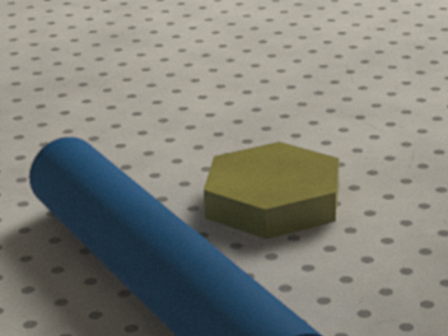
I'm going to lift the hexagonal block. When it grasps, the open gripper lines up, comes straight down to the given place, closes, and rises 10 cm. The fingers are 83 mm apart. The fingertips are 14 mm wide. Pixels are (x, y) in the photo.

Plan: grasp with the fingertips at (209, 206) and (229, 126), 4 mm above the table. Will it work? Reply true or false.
false
